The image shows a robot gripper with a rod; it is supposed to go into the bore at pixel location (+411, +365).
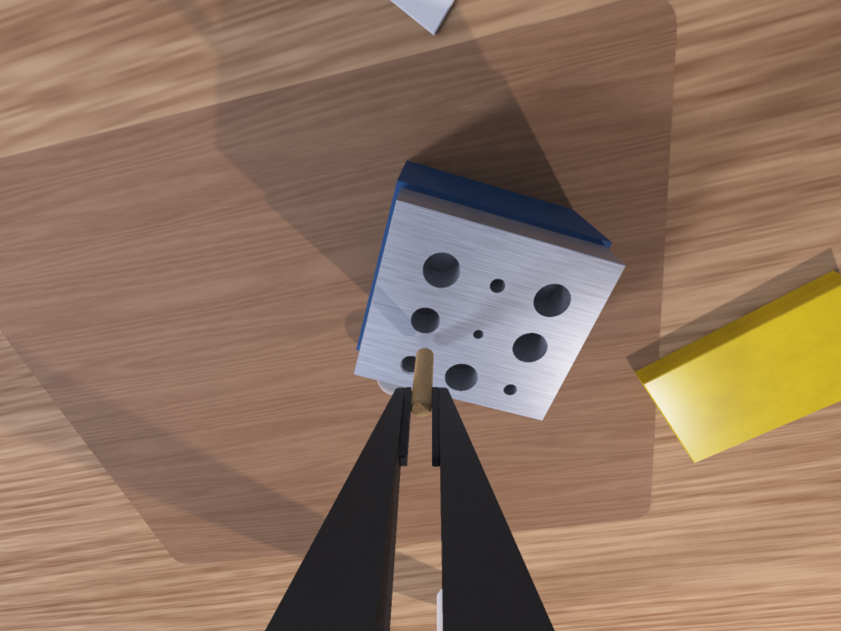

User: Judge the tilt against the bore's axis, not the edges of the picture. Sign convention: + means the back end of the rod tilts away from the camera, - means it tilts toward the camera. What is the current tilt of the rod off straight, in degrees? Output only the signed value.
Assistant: -2
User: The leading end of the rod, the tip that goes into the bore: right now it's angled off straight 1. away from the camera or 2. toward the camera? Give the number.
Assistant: 1
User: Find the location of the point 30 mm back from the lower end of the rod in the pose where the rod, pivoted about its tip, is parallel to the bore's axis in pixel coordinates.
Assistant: x=422, y=401
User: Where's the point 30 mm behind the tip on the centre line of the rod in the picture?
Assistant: x=421, y=399
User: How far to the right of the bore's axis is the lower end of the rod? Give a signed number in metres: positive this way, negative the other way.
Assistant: 0.006
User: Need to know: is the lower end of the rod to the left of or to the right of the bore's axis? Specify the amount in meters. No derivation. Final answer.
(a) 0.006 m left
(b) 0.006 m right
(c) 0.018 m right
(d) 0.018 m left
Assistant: b
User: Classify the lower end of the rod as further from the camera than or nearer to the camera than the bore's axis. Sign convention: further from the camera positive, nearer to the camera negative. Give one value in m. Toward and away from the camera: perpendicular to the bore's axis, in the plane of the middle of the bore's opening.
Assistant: -0.010
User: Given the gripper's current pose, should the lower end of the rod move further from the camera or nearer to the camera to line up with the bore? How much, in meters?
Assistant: Further, 0.010 m
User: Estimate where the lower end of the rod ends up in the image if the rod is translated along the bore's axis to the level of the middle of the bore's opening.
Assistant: x=425, y=346
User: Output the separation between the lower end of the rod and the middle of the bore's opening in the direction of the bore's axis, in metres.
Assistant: 0.007 m
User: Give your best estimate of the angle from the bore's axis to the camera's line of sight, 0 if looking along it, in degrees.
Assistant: 34 degrees
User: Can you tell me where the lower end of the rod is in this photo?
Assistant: x=424, y=354
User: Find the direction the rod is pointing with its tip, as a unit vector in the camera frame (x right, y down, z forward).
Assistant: [0.05, -0.43, 0.90]
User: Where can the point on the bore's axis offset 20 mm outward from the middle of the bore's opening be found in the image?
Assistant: x=408, y=393
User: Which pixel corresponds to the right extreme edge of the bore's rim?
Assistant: x=420, y=365
